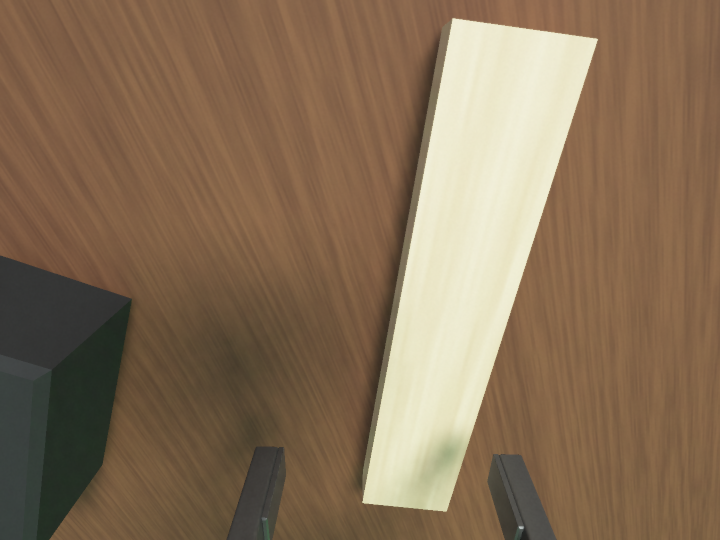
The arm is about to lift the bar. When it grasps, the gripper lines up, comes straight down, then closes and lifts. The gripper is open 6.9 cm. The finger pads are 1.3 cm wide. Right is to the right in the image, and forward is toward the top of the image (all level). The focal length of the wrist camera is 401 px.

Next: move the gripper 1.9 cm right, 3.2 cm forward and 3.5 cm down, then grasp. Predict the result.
It's held firmly, and lifts cleanly.

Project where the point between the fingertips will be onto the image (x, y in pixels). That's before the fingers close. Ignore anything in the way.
[435, 328]

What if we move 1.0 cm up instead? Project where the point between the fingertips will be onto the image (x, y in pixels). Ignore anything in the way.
[388, 490]

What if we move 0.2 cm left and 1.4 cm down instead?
[380, 432]
